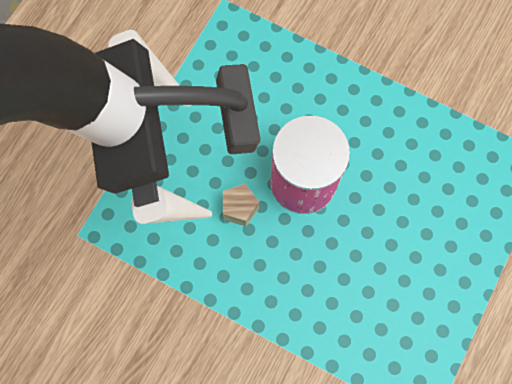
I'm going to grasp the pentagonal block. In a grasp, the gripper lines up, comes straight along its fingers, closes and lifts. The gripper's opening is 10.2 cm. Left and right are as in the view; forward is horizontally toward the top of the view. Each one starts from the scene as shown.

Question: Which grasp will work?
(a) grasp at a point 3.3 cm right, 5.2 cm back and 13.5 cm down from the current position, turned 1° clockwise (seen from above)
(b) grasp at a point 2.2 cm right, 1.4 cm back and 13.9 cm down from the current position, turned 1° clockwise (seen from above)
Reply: (b)
